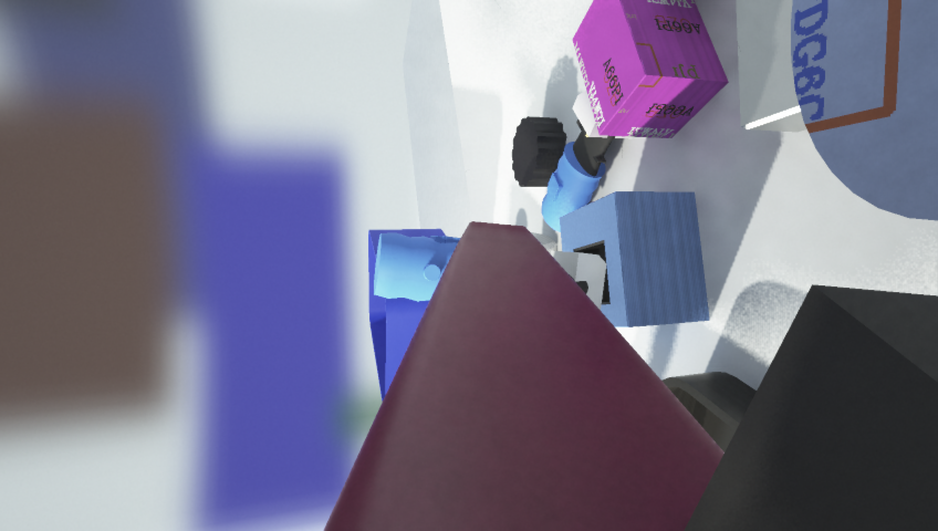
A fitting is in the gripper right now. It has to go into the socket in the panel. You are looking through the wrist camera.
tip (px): (590, 287)
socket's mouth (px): (590, 274)
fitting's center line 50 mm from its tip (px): (408, 267)
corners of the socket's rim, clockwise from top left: (574, 251), (603, 242), (608, 301), (579, 303)
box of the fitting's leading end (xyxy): [576, 261, 606, 316]
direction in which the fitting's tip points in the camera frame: [0.97, 0.11, 0.23]
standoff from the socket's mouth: 1.1 cm
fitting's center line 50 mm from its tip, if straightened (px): (408, 297)
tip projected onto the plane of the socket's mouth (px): (625, 285)
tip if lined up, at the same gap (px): (559, 276)
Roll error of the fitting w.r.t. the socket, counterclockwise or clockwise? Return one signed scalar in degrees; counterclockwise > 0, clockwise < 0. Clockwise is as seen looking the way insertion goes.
-10
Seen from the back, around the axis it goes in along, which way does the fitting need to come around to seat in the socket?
Counterclockwise
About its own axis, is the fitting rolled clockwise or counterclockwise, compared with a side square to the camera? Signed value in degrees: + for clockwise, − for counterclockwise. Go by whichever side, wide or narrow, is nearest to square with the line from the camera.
3
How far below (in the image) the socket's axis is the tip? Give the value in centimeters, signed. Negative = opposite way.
0.4
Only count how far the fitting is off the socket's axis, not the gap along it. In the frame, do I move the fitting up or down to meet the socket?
up
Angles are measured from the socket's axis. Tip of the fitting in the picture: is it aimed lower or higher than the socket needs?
lower
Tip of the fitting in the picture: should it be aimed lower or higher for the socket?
higher
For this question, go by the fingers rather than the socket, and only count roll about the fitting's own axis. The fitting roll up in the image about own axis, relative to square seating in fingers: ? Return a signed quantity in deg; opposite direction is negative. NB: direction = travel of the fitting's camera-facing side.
26
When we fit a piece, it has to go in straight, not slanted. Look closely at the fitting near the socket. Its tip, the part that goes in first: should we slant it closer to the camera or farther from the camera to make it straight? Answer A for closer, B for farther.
B
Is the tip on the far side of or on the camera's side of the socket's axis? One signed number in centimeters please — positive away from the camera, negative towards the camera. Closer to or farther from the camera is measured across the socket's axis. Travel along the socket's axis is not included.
-1.8
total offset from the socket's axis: 1.9 cm
